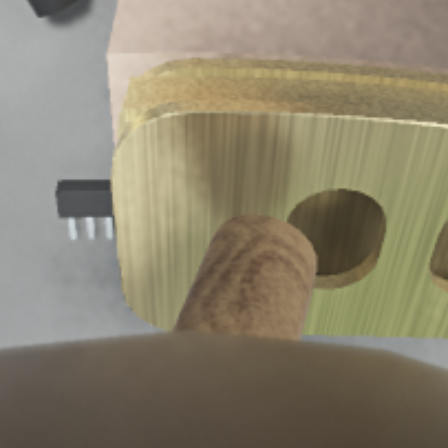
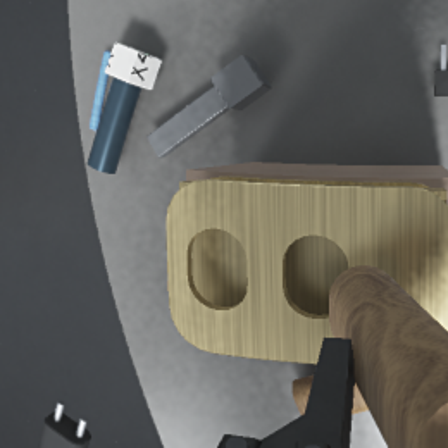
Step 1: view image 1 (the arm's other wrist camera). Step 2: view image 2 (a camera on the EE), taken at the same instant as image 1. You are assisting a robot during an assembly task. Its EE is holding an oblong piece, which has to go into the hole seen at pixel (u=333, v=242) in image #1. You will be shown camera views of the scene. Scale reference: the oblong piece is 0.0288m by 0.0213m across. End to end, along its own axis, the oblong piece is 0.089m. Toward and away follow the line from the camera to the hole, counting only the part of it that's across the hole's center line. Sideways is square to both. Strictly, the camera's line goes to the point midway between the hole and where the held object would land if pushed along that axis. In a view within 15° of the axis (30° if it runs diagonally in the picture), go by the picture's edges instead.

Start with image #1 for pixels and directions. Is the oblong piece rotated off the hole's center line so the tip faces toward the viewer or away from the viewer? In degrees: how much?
5 degrees away
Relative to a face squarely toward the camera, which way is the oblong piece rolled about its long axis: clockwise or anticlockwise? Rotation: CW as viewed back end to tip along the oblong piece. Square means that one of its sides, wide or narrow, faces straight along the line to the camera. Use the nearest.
anticlockwise
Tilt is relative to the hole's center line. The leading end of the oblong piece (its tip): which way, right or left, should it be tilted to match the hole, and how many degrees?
Left, 16°
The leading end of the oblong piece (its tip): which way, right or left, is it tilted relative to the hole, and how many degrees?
Right, 16°
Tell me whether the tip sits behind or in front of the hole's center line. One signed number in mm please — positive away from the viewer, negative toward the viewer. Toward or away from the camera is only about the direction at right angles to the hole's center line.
-9.3
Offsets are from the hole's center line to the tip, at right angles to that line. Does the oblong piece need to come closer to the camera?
No.
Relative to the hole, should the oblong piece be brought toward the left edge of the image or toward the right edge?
It should be brought toward the right edge.
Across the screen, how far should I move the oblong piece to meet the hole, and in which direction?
15.9 mm to the right
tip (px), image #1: (261, 271)
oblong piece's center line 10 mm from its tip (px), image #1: (250, 306)
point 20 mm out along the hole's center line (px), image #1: (346, 308)
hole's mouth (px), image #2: (315, 277)
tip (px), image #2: (363, 308)
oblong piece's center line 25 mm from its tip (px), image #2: (383, 336)
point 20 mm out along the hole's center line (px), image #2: (304, 293)
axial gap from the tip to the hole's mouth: 15.7 mm
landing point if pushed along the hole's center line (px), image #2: (367, 295)
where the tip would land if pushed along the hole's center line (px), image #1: (256, 221)
